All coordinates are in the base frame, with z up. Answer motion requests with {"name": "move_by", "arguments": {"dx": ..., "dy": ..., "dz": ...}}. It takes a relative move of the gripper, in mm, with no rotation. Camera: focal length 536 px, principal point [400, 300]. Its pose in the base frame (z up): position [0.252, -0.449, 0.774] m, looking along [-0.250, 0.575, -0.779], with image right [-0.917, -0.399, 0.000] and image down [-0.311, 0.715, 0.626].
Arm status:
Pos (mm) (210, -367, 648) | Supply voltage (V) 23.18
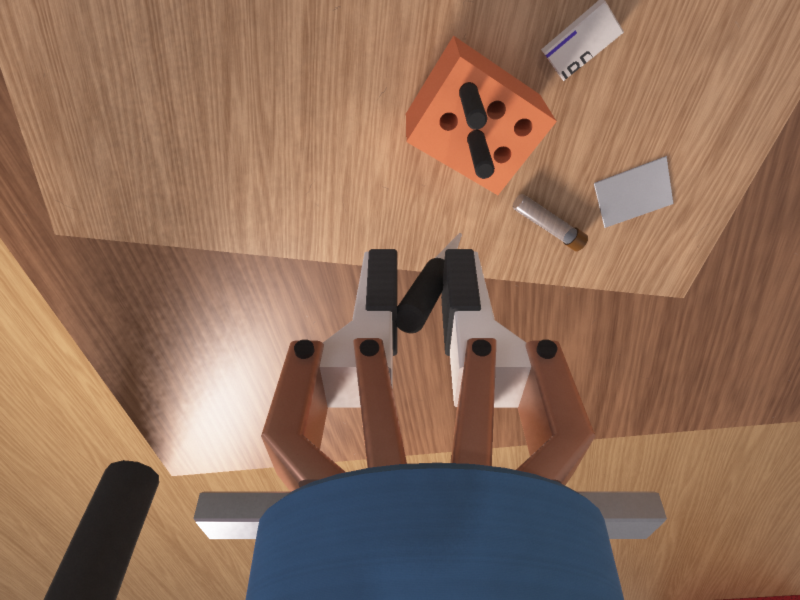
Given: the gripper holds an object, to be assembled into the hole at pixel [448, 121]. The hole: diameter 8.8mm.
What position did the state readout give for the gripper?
(210, -367, 648)

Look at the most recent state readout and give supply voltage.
23.18 V

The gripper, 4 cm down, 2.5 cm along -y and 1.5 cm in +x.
{"name": "move_by", "arguments": {"dx": 15, "dy": -25, "dz": -40}}
